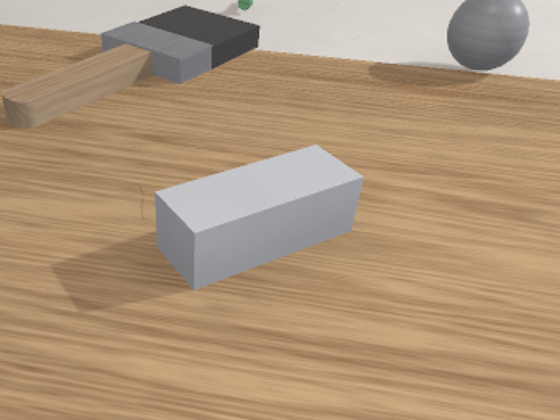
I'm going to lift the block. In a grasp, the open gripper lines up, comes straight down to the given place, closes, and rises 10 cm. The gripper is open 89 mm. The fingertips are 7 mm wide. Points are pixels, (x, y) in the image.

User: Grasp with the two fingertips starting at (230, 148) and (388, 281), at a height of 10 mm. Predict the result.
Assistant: It's held firmly, and lifts cleanly.
